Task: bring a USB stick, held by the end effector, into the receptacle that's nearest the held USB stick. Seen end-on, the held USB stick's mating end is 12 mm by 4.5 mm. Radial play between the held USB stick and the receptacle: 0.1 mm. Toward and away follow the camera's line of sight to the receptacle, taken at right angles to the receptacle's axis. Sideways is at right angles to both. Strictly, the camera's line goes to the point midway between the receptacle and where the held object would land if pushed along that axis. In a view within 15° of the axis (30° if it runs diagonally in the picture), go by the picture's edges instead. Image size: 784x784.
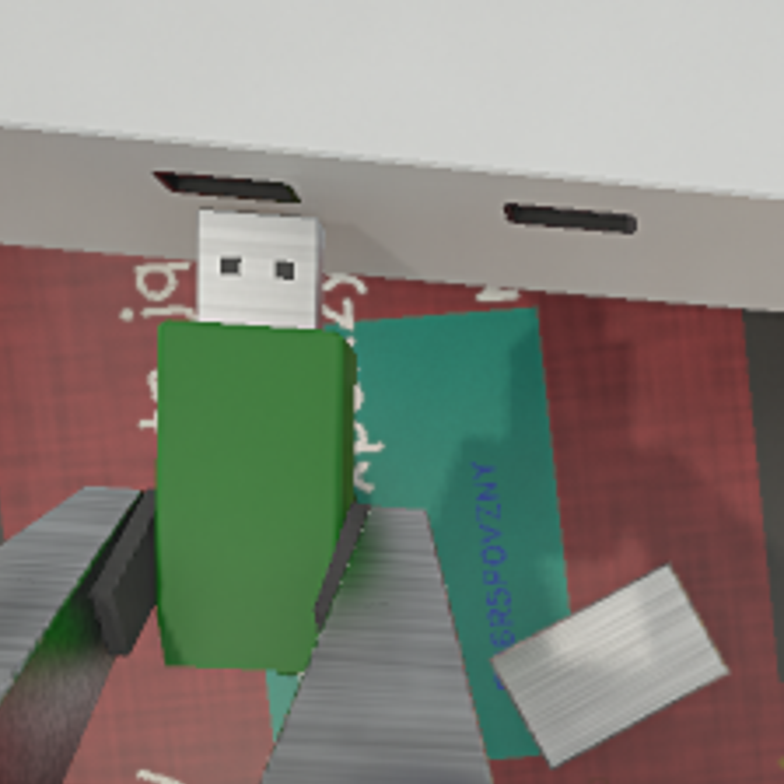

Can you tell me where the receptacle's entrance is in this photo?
(228, 187)
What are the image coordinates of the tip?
(262, 218)
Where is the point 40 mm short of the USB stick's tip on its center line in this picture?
(256, 601)
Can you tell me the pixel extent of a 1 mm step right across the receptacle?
10.5
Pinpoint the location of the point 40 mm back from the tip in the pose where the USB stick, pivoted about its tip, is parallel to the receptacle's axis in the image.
(245, 601)
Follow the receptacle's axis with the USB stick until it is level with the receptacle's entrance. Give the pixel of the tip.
(263, 196)
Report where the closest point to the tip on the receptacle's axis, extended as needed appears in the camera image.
(227, 210)
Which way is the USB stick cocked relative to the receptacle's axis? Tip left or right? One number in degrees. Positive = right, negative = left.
-2
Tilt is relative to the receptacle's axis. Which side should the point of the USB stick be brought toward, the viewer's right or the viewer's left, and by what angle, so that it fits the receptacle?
The viewer's right, 2°
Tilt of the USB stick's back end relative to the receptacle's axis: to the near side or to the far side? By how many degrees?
Far side, 1 degree
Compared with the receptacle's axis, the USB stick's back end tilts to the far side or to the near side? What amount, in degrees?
Far side, 1 degree
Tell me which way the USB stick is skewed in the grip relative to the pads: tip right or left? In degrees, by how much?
Left, 1 degree
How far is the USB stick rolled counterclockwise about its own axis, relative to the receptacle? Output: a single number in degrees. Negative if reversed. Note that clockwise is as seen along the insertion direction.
-3
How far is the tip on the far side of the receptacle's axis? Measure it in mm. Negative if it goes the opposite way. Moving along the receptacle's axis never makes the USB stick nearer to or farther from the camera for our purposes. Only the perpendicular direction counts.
0.9
